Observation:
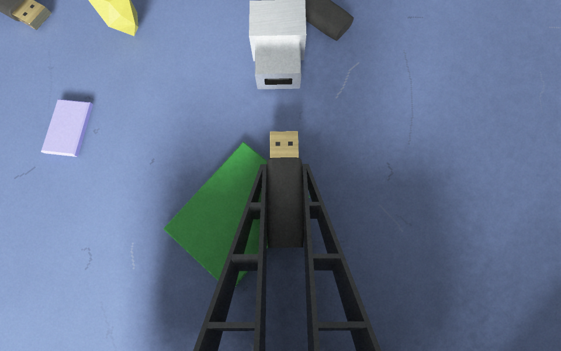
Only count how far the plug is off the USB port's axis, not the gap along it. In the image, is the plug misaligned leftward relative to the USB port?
No

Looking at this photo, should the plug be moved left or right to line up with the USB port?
It should be moved left.
